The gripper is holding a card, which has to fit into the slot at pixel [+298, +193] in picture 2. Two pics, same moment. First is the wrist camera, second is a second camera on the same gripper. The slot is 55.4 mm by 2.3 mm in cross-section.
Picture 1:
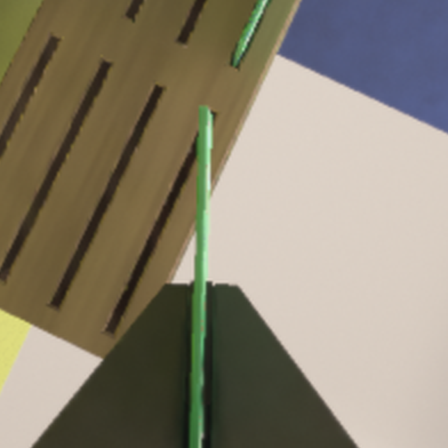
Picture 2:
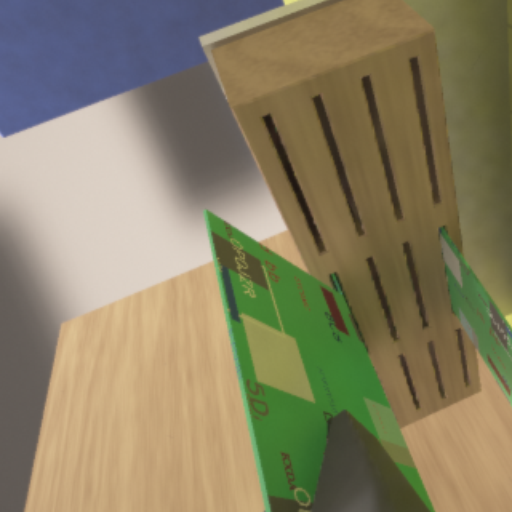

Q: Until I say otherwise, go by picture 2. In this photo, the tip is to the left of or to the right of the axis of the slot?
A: Left
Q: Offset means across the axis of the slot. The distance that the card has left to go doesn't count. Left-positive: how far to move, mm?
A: -11 mm
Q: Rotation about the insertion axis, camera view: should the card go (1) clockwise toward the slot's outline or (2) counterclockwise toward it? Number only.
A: 1
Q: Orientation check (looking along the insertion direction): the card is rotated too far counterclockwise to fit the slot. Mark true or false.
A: True
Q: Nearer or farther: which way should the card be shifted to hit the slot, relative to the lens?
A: Nearer
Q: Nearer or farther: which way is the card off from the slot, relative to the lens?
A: Farther
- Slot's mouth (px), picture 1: [162, 219]
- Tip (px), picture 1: [206, 247]
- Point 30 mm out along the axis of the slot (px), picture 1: [152, 237]
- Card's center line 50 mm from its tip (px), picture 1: [201, 303]
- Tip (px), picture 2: [281, 258]
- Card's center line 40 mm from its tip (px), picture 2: [324, 382]
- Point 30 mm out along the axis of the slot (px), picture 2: [328, 262]
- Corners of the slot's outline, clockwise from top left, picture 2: [262, 118], [271, 115], [326, 251], [320, 254]
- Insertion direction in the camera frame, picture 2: [-0.34, -0.63, 0.70]
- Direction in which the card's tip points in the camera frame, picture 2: [-0.34, -0.63, 0.70]
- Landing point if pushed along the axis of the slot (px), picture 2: [265, 210]
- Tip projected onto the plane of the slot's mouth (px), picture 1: [206, 234]
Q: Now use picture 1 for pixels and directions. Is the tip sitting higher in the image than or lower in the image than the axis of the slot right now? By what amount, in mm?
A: Lower, 3 mm
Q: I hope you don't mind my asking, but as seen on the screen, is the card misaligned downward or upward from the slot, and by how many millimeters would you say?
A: Downward, 3 mm
